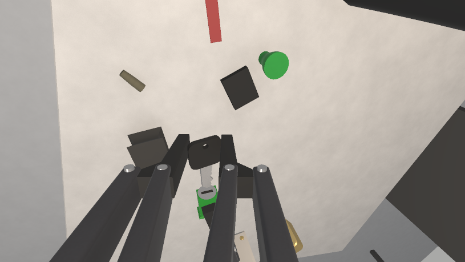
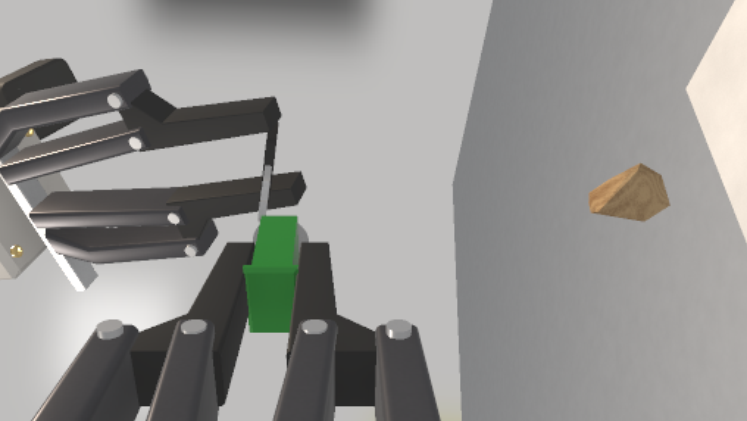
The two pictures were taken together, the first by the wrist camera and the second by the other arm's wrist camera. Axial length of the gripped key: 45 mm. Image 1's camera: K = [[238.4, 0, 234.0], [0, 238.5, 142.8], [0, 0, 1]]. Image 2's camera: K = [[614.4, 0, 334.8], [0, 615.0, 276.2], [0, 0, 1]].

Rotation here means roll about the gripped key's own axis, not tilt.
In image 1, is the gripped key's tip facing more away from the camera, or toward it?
away
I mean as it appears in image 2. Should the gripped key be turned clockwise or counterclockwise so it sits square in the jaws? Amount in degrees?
counterclockwise, 25°
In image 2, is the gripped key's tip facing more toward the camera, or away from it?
toward
